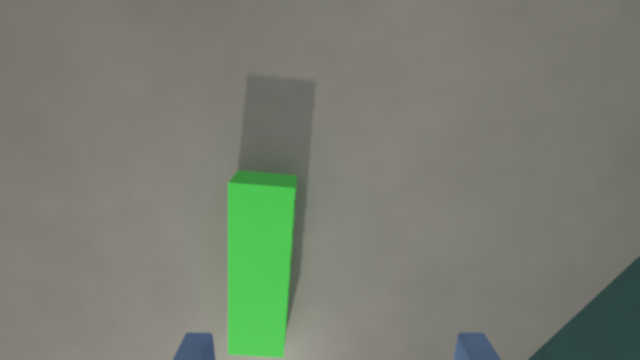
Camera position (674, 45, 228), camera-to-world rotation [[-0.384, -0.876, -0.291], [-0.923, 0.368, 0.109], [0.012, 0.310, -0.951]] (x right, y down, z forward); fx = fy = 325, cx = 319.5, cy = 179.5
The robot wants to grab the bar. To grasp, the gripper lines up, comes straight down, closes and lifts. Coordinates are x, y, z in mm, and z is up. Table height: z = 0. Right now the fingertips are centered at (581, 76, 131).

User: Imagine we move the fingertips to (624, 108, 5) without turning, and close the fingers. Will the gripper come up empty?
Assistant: No
